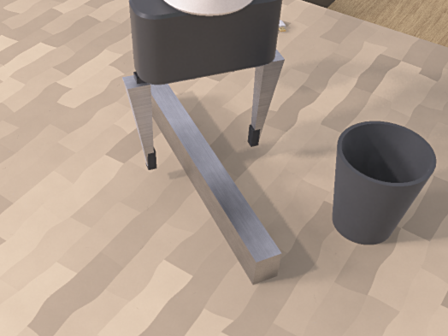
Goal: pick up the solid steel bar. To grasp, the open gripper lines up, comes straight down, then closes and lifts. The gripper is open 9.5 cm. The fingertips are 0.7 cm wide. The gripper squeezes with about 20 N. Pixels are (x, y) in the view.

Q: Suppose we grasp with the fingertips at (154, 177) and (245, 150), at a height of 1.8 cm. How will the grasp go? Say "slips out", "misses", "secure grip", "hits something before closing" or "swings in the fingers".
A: secure grip
